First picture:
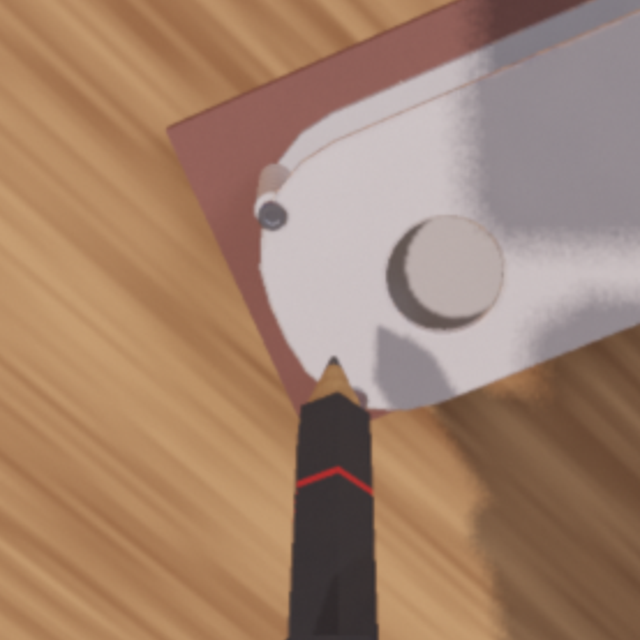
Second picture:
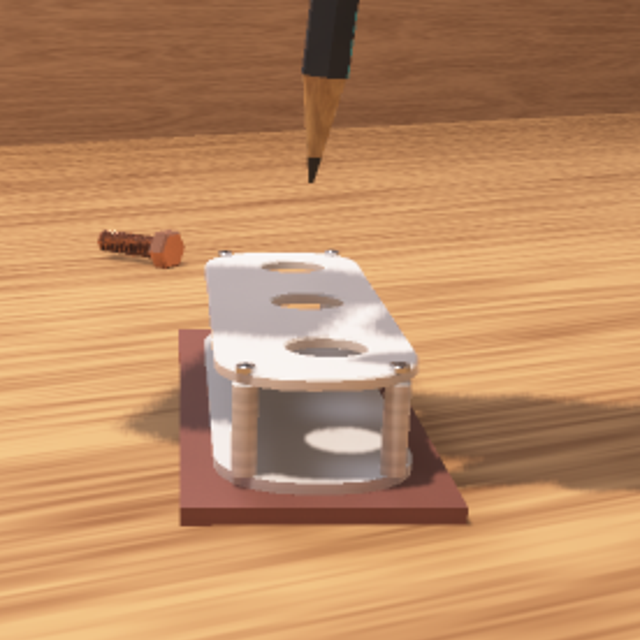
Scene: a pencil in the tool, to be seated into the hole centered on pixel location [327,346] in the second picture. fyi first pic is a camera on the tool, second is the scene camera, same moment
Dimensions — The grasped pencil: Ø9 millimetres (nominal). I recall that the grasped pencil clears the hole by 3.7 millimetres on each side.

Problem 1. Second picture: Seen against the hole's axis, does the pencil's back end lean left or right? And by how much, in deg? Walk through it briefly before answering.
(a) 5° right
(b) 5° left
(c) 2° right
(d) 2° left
Leading end at [311, 182]
20 mm back along its center line: [326, 64]
If it were straight, that would be at [315, 63]
The difference has a component of 10.6 px right
At about 5.83 px/mm, that's 10.6 / 5.83 = 1.8 mm
Its back end leans asin(1.8 / 20) = 5° that way, so its leading end points left
Answer: a
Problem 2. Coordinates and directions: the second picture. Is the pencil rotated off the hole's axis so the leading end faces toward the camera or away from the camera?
away
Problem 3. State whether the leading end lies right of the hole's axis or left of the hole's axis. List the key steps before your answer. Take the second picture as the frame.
Leading end at [311, 182], hole at [327, 346]
Gap along the axis ≈ 33.5 mm
Pushed straight in, it lands at [304, 365]
Its miss has a component of 21.9 px left
Scale that way ≈ 5.19 px/mm
Offset = 21.9 / 5.19 = 4.2 mm
Answer: left
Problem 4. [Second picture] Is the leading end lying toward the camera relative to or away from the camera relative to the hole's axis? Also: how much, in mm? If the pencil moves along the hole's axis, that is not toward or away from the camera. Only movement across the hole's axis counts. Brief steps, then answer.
The second picture: leading end at [311, 182], hole at [327, 346]
The first picture: leading end at [333, 358], hole at [444, 277]
Let g be the gap along the axis, d the offset away from the second picture's camera, and s the offset to the right in the second picture
s ≈ -4.2 mm
In the second picture it looks 28.8 mm out along the axis: 0.97 g + 0.24 d = 28.8
In the first picture it looks -15.3 mm across the axis (right is positive): 1.0 d + 0.03 s = -15.3
Solving: g = 33.4 mm, d = -15.2 mm
Answer: 15.2 mm toward
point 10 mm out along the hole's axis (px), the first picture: [449, 298]
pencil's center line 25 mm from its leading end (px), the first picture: [333, 456]
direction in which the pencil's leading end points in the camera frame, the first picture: [-0.03, -0.58, 0.81]
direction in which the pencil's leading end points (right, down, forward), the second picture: [-0.08, 0.90, 0.44]
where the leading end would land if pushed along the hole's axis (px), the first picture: [332, 279]
